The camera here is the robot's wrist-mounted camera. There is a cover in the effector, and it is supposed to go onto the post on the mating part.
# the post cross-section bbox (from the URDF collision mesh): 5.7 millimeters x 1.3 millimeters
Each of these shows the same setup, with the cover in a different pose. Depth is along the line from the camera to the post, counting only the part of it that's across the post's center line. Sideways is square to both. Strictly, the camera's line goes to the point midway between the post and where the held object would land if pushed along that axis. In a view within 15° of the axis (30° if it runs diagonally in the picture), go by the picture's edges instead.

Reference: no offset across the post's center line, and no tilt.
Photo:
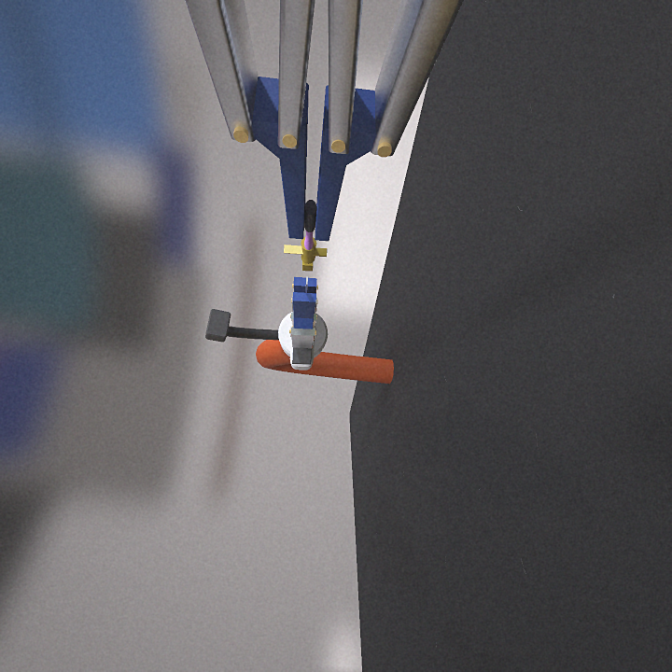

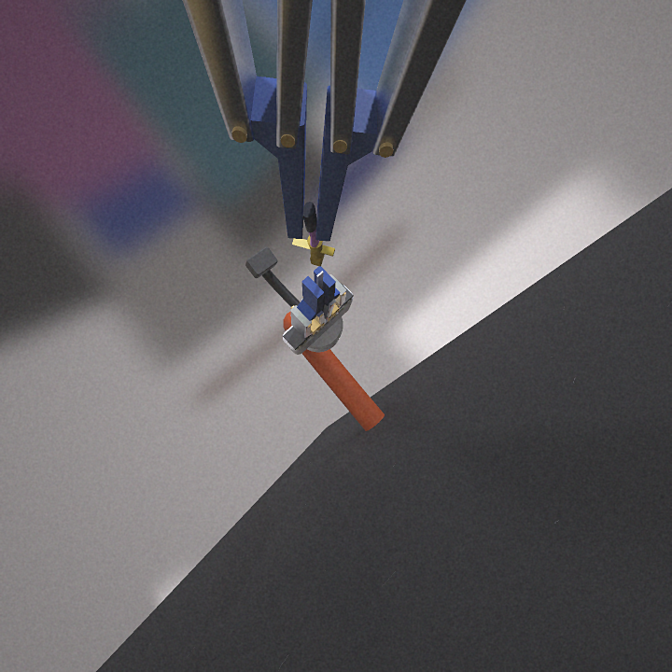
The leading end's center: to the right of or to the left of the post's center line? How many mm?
Left, 1 mm
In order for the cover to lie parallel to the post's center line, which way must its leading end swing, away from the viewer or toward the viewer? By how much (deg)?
Toward, 3°
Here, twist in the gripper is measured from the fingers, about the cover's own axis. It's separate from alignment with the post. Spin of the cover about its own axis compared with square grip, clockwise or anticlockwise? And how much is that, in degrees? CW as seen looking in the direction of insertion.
Clockwise, 14°
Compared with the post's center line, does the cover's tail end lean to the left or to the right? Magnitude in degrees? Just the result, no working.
Left, 4°
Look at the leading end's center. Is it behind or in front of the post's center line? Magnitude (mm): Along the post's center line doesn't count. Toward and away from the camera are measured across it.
Behind, 1 mm
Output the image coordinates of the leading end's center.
(318, 257)
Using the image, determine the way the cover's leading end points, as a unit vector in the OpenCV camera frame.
[0.03, 0.11, 0.99]
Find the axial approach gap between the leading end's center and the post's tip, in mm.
27 mm

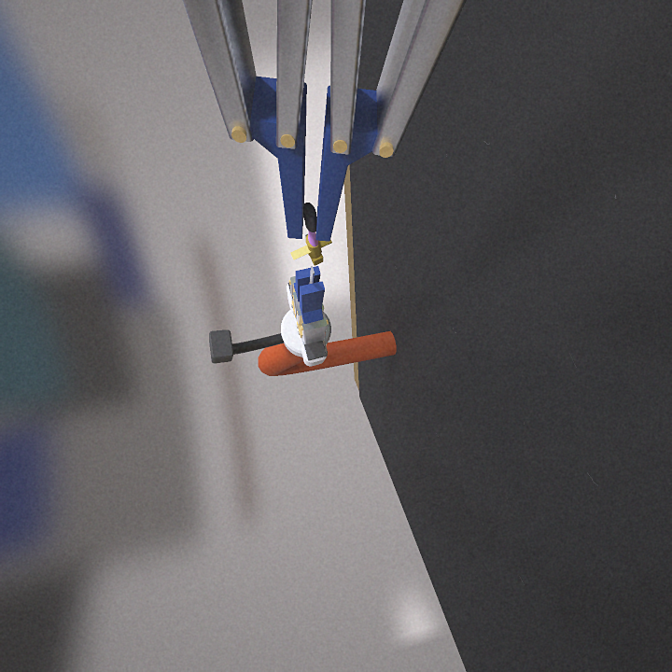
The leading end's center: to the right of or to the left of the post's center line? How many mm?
Right, 1 mm
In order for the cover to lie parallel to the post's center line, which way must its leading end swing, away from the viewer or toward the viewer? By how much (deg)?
Toward, 6°
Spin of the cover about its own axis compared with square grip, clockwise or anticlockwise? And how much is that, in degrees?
Anticlockwise, 28°
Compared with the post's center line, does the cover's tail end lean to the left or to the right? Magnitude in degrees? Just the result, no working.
Left, 4°
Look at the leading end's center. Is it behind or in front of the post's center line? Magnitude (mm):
Behind, 1 mm
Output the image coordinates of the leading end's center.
(315, 256)
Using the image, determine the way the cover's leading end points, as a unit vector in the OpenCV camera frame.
[-0.01, 0.09, 1.00]
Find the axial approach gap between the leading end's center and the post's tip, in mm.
21 mm

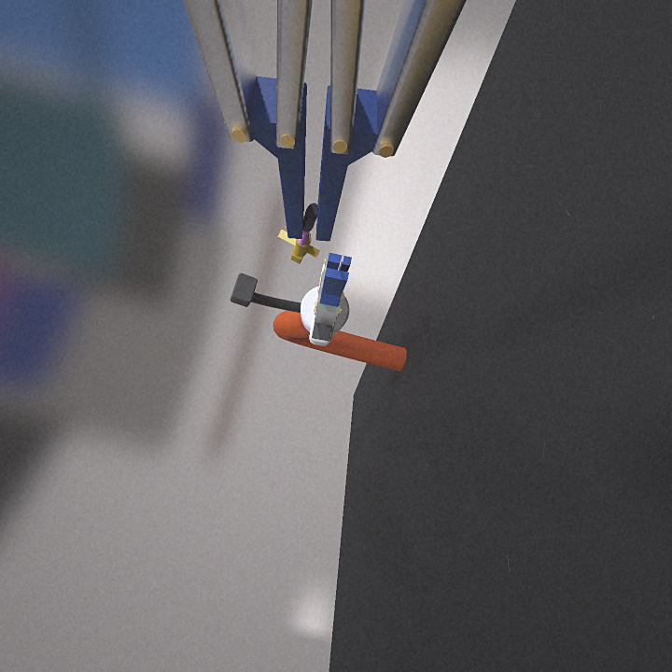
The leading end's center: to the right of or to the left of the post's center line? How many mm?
Left, 30 mm
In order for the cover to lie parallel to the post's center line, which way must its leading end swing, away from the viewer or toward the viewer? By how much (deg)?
Toward, 1°
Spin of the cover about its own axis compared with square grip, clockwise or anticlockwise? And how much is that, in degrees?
Clockwise, 23°
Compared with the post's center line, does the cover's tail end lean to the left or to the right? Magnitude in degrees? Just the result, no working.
Right, 7°
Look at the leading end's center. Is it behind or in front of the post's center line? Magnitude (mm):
In front, 13 mm
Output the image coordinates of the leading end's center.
(298, 254)
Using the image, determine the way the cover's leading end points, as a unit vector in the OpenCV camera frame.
[-0.20, 0.07, 0.98]
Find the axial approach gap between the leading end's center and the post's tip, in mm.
28 mm

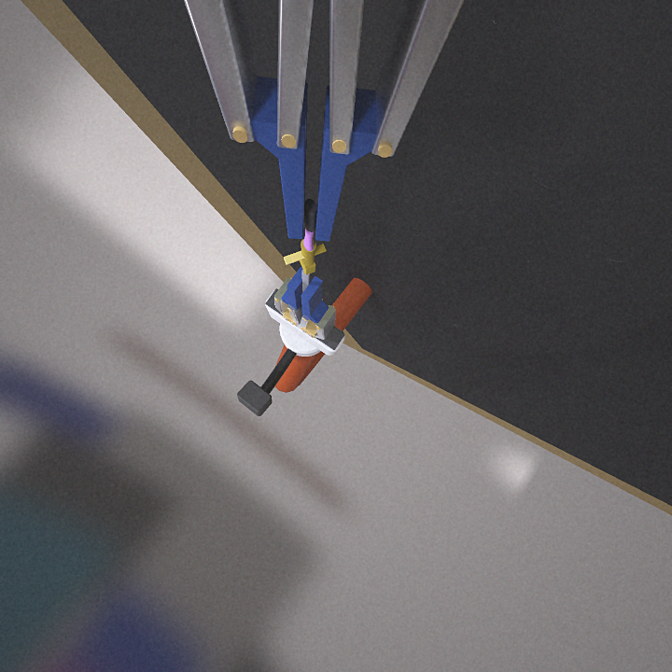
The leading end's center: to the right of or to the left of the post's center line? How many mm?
Right, 1 mm
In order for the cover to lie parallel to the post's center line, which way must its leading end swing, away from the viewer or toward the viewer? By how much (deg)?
Away, 4°
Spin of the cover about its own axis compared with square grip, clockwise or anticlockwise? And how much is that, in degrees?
Anticlockwise, 26°
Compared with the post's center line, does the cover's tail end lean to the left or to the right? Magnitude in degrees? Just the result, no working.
Right, 1°
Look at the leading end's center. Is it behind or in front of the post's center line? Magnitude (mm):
In front, 1 mm
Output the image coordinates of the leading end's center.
(307, 266)
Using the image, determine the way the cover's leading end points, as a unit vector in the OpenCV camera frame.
[-0.10, 0.23, 0.97]
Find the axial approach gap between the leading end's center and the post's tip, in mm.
14 mm

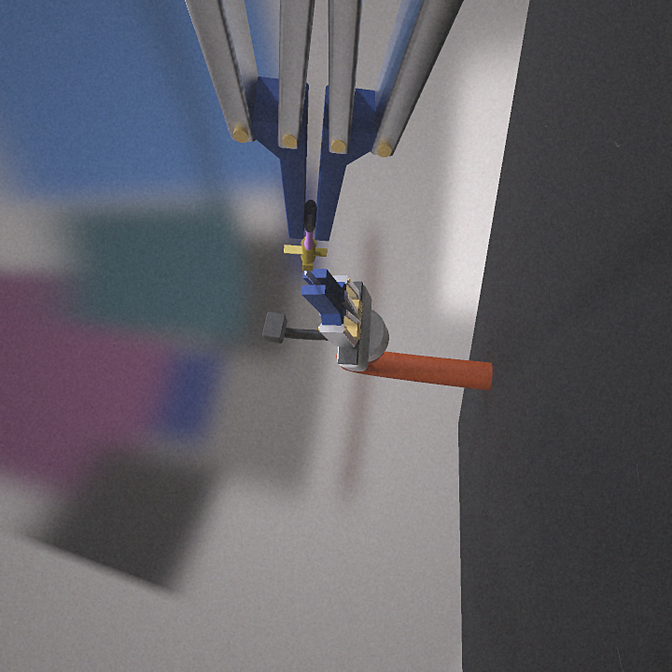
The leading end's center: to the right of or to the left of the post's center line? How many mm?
Right, 4 mm
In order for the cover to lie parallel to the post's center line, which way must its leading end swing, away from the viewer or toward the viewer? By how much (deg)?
Toward, 14°
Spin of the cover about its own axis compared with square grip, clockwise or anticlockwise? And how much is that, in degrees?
0°
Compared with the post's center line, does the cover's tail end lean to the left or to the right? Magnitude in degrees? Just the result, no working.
Right, 15°
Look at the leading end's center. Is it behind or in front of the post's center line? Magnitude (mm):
In front, 4 mm
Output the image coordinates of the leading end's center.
(307, 263)
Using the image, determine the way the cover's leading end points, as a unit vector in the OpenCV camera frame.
[-0.10, 0.19, 0.98]
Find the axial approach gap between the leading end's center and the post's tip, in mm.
13 mm

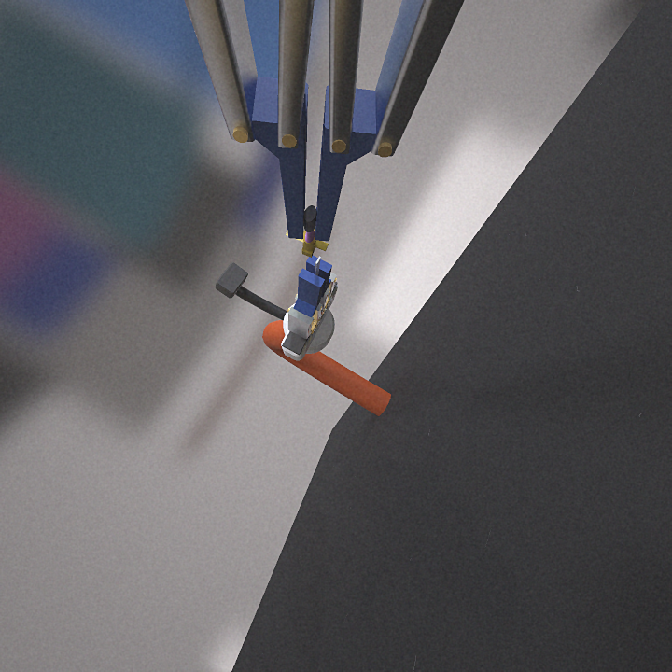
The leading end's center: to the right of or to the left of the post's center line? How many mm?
Left, 6 mm
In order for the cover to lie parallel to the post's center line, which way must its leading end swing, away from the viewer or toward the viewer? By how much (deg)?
Toward, 12°
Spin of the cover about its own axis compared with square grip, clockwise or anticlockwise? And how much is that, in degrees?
Clockwise, 18°
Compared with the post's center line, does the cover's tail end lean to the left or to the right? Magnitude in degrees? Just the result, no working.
0°
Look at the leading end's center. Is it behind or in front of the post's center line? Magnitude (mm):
Behind, 3 mm
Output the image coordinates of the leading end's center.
(309, 247)
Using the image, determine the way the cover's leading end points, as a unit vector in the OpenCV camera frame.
[-0.07, -0.02, 1.00]
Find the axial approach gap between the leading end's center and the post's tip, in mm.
11 mm

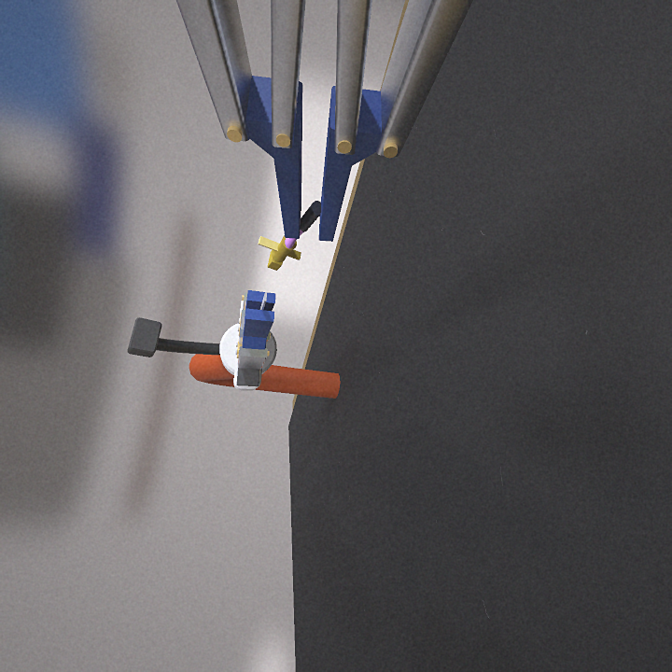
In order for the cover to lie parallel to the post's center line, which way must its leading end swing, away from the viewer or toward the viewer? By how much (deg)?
Away, 4°
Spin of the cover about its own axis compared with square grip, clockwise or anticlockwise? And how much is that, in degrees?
Clockwise, 7°
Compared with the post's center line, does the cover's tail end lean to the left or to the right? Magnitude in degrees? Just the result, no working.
Right, 11°
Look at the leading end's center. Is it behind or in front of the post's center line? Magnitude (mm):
Behind, 23 mm
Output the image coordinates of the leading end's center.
(273, 261)
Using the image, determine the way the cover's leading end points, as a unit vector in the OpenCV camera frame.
[-0.47, 0.19, 0.86]
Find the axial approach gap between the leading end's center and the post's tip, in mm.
1 mm
